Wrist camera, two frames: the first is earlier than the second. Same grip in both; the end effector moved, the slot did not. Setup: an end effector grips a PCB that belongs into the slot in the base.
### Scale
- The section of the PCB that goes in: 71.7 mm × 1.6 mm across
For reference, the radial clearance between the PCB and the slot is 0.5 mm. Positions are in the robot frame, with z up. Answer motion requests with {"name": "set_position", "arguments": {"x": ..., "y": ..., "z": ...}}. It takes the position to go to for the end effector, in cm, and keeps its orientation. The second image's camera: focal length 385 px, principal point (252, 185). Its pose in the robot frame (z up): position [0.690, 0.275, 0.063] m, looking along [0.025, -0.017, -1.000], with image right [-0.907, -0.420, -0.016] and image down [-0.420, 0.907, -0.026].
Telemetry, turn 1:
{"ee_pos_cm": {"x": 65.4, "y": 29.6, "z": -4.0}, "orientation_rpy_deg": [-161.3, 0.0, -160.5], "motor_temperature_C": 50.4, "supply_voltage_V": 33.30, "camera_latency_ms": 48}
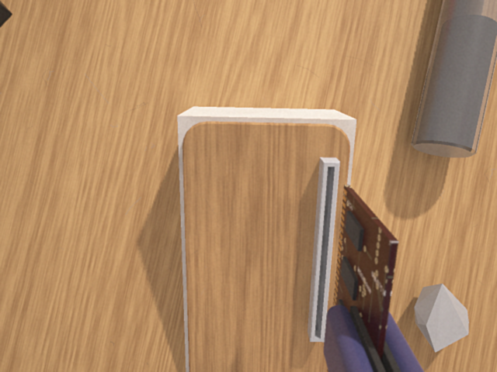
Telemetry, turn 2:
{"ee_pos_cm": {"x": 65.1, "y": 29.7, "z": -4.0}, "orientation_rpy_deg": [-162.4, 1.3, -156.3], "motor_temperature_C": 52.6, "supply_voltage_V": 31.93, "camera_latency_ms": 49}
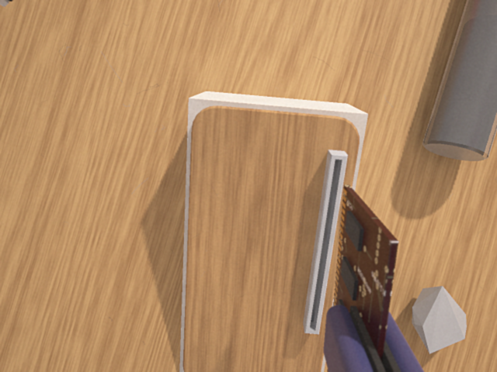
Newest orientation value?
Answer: [-162.4, 1.3, -156.3]

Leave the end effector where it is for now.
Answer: {"name": "set_position", "arguments": {"x": 65.1, "y": 29.7, "z": -4.0}}

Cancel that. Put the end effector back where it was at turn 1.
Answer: {"name": "set_position", "arguments": {"x": 65.4, "y": 29.6, "z": -4.0}}
